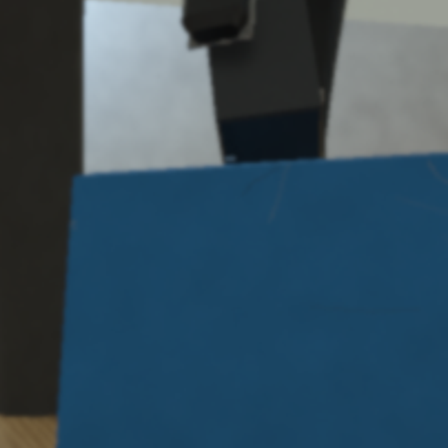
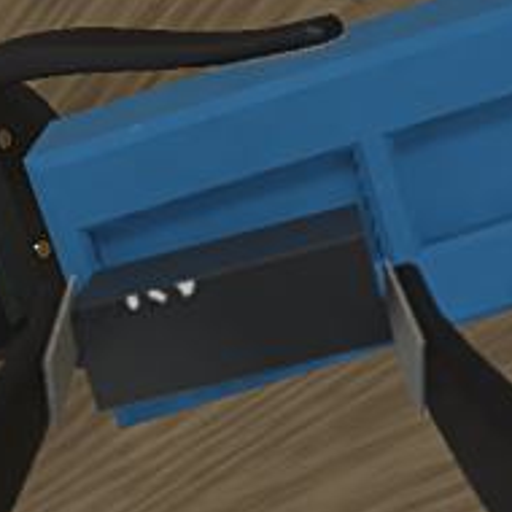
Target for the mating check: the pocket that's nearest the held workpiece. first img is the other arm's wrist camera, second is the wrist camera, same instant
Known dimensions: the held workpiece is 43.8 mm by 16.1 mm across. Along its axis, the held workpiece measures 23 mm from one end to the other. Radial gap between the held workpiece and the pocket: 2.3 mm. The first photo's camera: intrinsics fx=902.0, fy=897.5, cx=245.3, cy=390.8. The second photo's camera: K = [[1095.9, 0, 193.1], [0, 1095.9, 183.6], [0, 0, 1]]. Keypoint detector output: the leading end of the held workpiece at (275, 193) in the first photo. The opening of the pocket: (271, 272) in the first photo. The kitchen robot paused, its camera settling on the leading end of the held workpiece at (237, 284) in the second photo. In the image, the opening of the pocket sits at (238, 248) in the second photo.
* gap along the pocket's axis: 15.1 mm
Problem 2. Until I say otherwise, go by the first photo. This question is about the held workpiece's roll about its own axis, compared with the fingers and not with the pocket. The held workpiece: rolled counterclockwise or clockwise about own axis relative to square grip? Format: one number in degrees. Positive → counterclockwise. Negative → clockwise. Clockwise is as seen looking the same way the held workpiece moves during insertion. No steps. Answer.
+12.8
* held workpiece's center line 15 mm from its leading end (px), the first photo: (265, 120)
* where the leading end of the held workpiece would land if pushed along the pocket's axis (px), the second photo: (232, 258)
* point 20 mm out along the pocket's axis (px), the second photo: (245, 283)
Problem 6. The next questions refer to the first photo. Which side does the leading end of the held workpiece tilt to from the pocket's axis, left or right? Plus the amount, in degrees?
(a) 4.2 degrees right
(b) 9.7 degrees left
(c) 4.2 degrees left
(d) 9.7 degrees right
a
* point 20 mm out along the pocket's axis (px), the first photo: (266, 176)
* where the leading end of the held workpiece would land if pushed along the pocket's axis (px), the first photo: (279, 267)
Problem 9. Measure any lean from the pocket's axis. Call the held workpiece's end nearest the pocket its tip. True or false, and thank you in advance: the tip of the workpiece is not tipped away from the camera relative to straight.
False
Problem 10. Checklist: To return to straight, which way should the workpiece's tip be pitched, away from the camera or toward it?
The tip should be pitched 5.6° toward the camera.
